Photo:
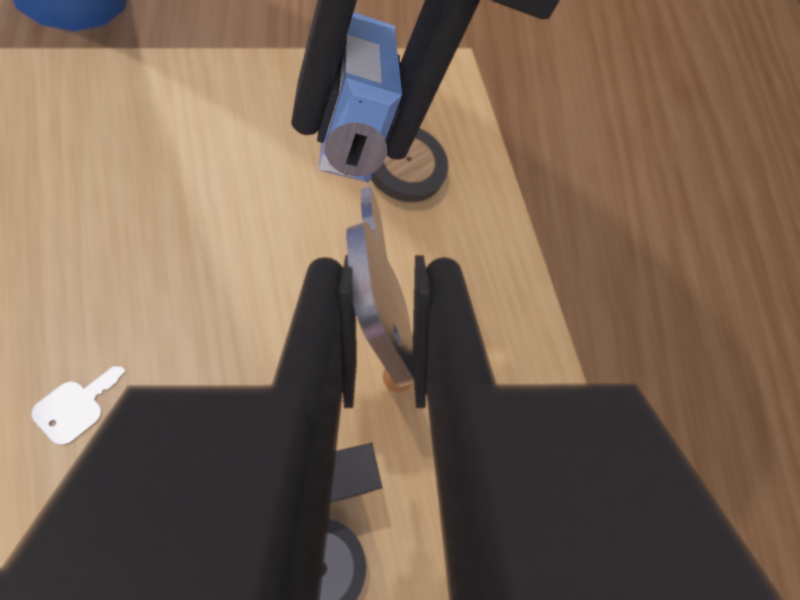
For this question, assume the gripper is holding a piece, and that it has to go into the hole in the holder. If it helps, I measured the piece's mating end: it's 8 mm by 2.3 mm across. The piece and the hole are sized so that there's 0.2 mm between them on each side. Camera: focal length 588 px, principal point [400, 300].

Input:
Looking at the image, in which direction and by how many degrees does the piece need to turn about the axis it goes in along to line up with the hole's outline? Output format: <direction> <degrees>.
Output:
clockwise 38

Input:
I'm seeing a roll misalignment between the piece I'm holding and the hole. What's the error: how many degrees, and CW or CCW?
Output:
38° CCW

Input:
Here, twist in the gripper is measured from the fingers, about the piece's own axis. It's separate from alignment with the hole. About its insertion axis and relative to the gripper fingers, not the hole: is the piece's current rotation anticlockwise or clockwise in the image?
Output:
anticlockwise

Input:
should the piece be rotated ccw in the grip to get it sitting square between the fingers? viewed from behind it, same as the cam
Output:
no

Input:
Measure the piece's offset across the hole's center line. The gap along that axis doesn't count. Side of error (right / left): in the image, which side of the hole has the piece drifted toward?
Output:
Right

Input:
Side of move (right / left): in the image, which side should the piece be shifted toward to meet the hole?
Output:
Left

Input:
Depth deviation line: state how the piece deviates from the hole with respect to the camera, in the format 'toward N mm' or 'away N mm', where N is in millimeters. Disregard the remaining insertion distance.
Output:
away 2.9 mm

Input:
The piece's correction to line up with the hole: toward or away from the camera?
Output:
Toward

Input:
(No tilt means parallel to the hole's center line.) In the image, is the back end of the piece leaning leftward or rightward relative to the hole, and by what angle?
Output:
Rightward, 4°

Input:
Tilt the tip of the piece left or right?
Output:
Right

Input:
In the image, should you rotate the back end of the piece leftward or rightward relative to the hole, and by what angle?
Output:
Leftward, 4°
